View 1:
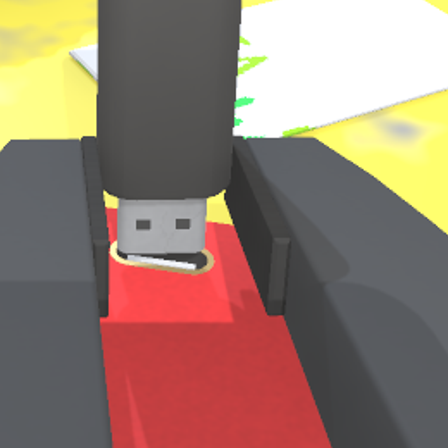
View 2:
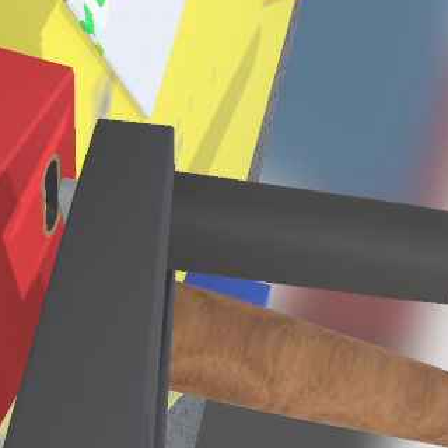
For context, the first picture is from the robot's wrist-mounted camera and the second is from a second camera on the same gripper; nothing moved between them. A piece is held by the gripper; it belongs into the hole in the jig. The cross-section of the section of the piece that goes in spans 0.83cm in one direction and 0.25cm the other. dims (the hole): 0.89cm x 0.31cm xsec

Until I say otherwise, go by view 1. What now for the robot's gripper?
Tilt the piece's rear end 9° towards the camera, pivoting on its leading end. Turn it 14° clockwise, as seen from its rear end. Move the piece 0.9 mm away from the camera. Then slide it straight in.
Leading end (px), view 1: (160, 248)
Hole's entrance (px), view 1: (161, 255)
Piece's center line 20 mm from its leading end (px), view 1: (167, 48)
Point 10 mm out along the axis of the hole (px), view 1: (167, 170)
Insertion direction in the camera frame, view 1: [0.00, 0.81, 0.59]
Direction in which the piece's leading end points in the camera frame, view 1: [0.01, 0.89, 0.46]
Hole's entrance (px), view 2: (51, 196)
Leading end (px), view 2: (63, 206)
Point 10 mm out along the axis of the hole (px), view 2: (147, 222)
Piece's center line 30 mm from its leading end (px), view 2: (358, 247)
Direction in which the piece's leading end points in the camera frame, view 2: [-0.99, -0.13, -0.10]
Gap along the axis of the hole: 1.6 mm
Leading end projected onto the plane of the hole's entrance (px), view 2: (47, 202)
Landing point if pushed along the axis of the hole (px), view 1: (159, 261)
